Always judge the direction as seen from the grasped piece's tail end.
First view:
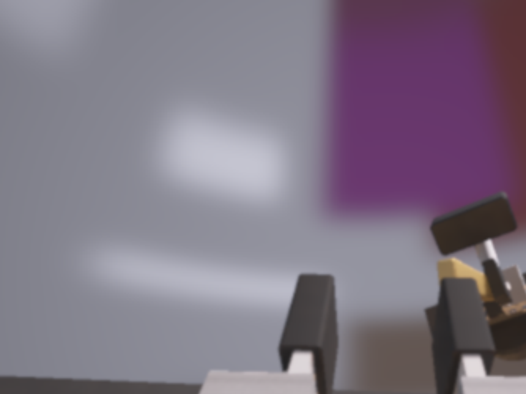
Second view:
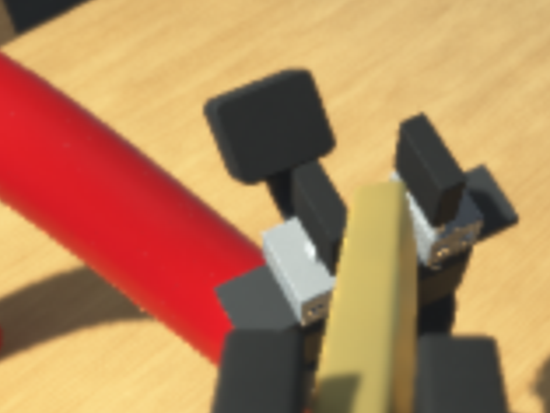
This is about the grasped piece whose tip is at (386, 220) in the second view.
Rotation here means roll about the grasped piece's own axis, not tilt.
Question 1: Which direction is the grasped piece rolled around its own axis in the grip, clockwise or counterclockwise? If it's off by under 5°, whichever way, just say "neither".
counterclockwise

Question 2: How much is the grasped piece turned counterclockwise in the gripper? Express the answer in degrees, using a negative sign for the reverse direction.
12

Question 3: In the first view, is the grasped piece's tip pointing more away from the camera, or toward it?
toward
